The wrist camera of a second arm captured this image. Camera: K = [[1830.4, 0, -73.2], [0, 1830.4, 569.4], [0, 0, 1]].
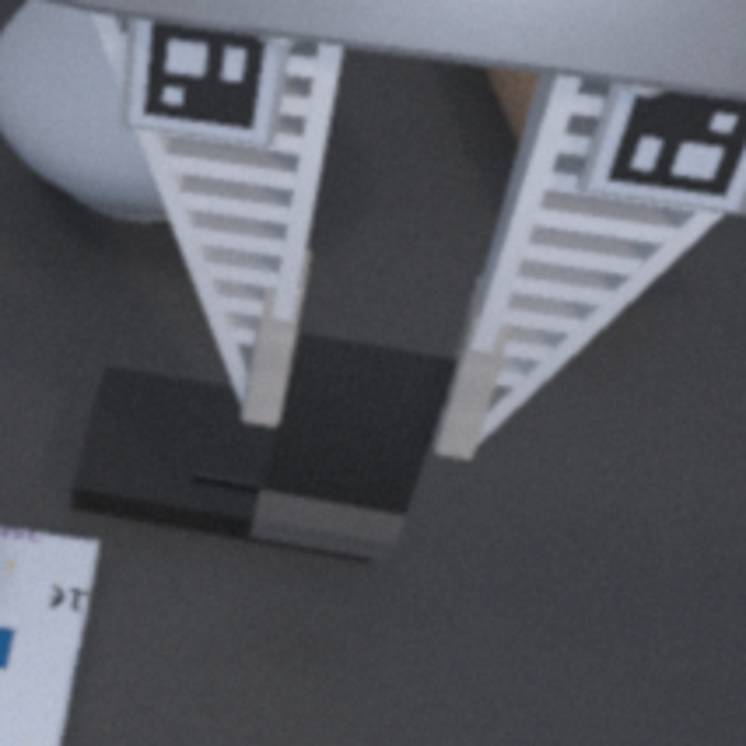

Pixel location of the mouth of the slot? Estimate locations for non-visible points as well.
(264,489)
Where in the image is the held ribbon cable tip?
(319,546)
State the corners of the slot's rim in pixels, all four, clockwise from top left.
(196,473), (334,498), (333,505), (194,481)
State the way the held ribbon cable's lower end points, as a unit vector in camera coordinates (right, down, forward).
[-0.01, 0.61, 0.80]
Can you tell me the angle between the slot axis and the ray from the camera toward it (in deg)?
41.3
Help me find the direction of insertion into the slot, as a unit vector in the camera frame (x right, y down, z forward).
[0.02, 0.62, 0.79]
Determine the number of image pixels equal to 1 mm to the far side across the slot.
5.1
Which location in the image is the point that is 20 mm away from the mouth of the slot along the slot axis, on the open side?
(282,395)
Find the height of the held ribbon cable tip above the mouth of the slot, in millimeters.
2.7
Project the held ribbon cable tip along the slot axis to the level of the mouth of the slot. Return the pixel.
(316,558)
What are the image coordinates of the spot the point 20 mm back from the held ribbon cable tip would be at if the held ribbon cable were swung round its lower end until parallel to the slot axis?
(341,452)
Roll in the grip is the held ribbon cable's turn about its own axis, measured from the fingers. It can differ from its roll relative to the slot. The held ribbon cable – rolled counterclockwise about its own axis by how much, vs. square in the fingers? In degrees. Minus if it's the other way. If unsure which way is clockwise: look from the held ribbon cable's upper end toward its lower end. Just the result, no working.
1.4
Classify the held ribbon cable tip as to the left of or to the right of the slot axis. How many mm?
9.3 mm right
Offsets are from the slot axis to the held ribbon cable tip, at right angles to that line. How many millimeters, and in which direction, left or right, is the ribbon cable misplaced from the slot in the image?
9.3 mm, right
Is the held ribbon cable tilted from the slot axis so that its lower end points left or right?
left
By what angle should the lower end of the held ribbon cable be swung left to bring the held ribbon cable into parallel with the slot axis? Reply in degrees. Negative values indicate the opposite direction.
-2.1
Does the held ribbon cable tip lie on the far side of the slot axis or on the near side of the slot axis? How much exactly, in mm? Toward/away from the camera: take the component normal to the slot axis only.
10.9 mm to the near side
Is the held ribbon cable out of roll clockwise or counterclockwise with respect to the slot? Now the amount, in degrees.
1.4° counterclockwise
